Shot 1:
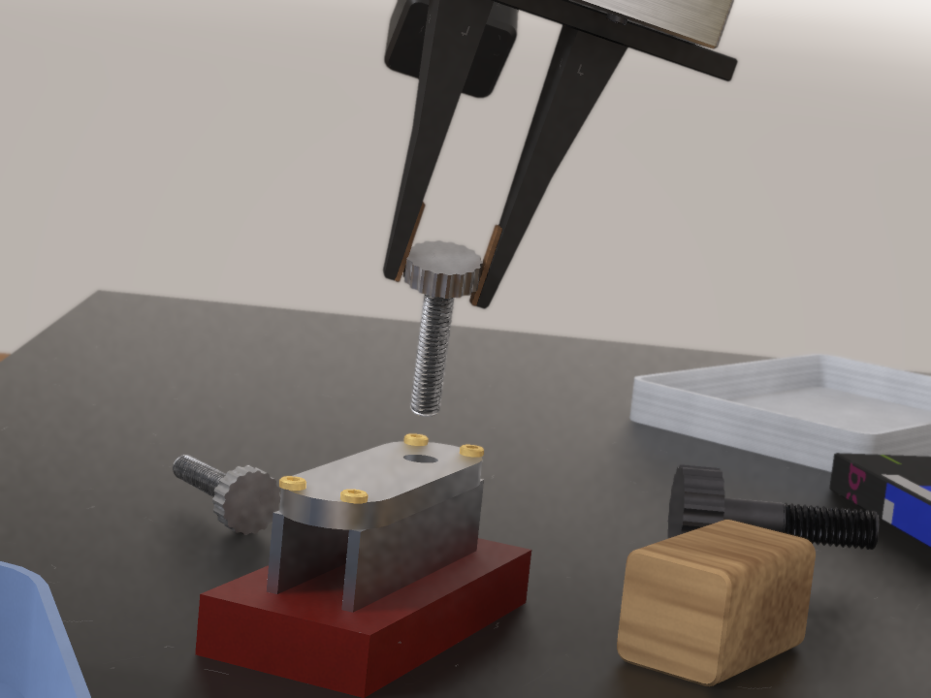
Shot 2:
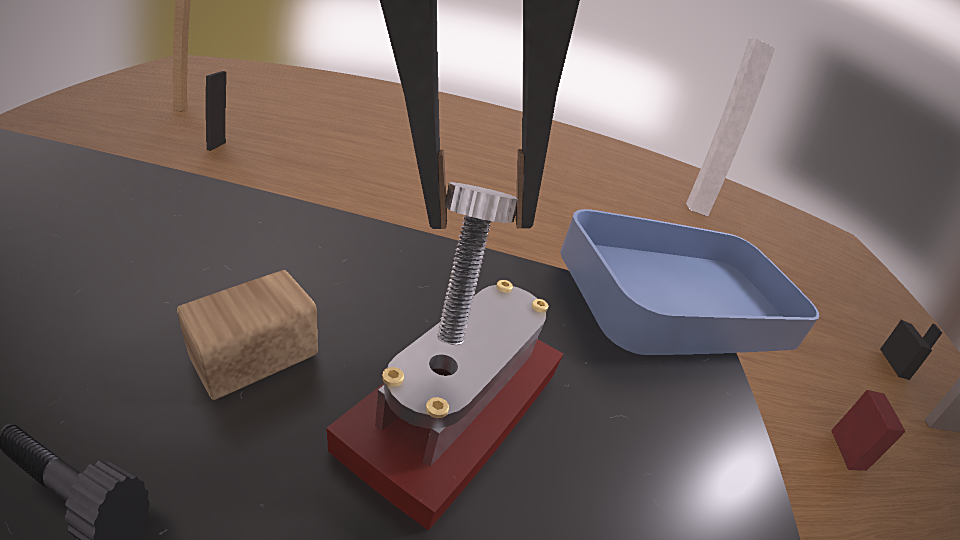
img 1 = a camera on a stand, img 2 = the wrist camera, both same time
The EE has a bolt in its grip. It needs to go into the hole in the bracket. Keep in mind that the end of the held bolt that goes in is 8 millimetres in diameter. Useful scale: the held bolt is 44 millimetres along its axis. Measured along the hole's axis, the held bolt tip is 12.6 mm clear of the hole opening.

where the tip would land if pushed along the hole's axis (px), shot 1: [420, 457]
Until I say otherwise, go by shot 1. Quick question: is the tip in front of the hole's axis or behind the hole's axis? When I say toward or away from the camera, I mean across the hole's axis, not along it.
behind
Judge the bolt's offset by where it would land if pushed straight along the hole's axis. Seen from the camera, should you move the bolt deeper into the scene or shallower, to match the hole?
Shallower
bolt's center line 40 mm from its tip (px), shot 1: [442, 270]
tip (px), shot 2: [450, 339]
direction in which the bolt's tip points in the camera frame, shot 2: [-0.22, 0.94, 0.24]
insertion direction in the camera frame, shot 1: [-0.10, 0.98, 0.17]
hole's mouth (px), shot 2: [443, 364]
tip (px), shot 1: [424, 409]
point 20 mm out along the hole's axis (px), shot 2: [455, 316]
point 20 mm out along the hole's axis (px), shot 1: [428, 382]
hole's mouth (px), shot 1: [420, 458]
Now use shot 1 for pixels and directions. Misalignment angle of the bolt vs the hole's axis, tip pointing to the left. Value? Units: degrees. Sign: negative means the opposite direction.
1
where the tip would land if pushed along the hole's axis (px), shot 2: [443, 368]
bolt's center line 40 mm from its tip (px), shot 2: [481, 203]
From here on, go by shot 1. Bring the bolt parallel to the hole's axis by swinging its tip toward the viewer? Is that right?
yes
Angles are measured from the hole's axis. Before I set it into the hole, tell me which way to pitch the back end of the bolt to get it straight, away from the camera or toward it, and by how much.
Away from the camera by 19°
